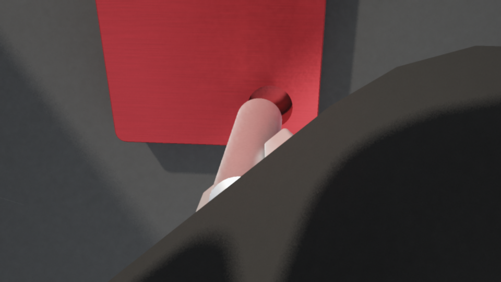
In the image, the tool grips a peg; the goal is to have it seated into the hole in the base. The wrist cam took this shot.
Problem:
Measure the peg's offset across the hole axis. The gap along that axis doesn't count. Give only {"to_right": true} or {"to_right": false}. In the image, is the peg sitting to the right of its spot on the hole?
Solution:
{"to_right": false}
